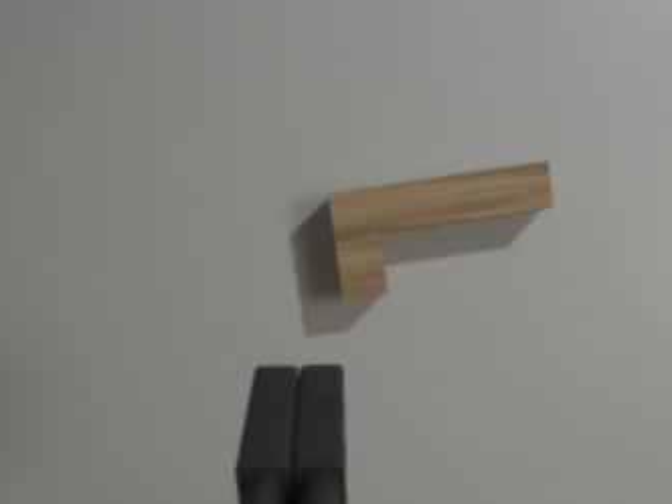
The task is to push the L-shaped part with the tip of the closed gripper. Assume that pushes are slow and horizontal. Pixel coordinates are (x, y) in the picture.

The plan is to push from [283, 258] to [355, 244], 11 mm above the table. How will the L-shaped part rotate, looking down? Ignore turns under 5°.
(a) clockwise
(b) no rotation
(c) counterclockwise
b
